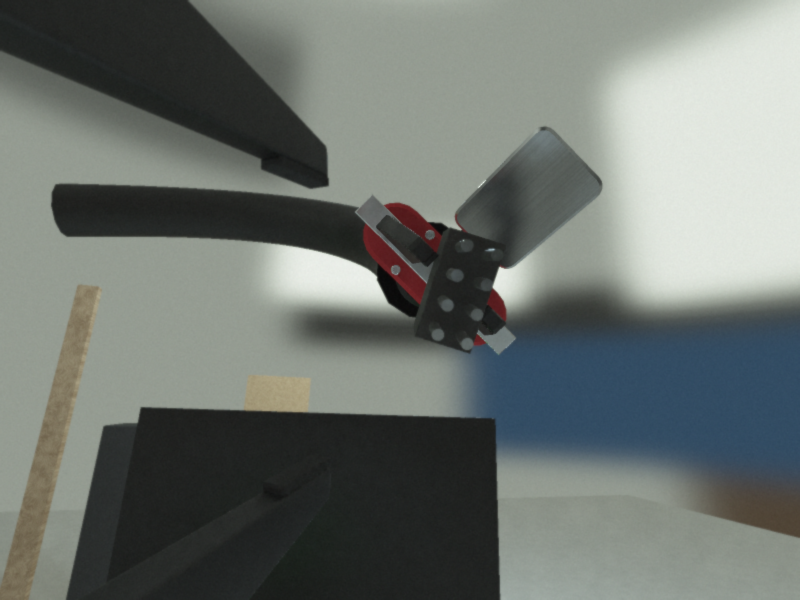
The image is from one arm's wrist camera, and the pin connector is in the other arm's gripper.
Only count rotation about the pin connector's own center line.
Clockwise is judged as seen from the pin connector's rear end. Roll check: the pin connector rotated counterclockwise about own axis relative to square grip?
No
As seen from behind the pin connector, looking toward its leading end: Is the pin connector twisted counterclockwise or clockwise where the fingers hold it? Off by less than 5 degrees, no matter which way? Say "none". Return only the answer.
Clockwise
